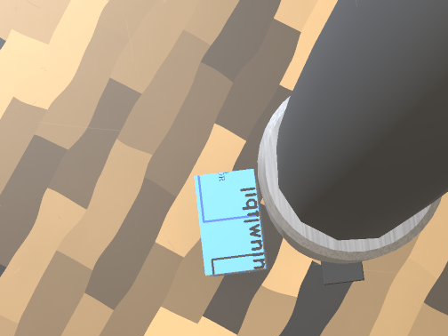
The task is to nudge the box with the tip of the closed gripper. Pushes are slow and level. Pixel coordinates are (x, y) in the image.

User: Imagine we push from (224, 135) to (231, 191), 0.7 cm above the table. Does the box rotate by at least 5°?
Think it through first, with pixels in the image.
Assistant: In the image, it goes mostly down.
The center of mass is at (233, 225).
The push's line passes through the center of mass.
Pushing down, through the center of mass, slides it with almost no turn.
Answer: No
